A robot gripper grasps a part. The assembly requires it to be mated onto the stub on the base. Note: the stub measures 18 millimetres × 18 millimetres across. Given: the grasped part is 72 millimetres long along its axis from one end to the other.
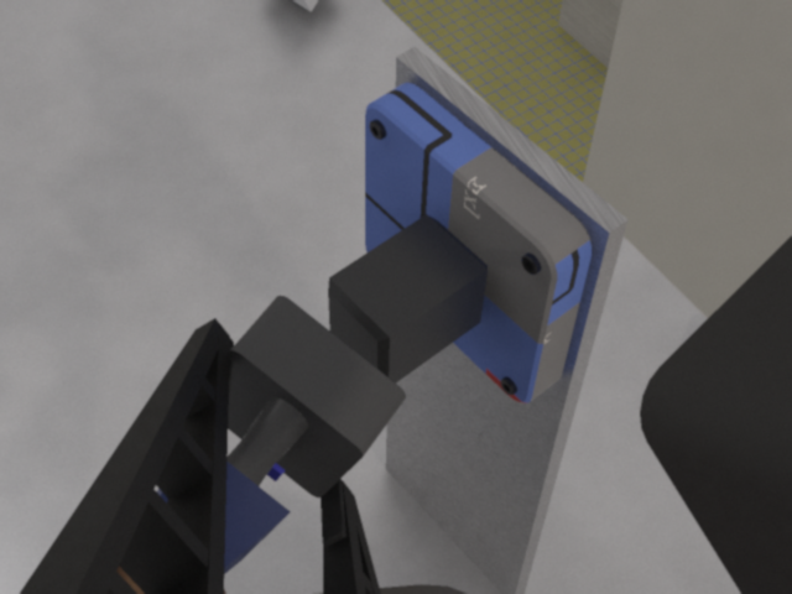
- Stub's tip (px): (352, 338)
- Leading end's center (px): (321, 372)
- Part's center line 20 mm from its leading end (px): (260, 449)
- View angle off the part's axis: 62.8°
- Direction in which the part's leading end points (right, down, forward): [0.52, -0.66, 0.54]
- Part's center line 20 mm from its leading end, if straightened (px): (235, 431)

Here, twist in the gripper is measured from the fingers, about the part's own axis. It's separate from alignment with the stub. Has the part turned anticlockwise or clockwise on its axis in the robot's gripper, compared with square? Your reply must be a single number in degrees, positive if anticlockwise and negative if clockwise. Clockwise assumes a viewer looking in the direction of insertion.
29.6

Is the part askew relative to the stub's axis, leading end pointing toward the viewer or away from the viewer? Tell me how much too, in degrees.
10.3° away

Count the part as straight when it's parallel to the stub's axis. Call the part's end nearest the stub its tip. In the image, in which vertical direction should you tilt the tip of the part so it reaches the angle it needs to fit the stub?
Down

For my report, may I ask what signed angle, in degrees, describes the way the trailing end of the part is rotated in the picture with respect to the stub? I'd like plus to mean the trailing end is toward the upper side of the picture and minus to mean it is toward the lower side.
-15.0°

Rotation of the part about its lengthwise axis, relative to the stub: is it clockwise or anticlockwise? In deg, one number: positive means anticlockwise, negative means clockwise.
-20.6

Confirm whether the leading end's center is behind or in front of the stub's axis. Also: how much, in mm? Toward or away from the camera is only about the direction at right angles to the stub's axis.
1.1 mm in front
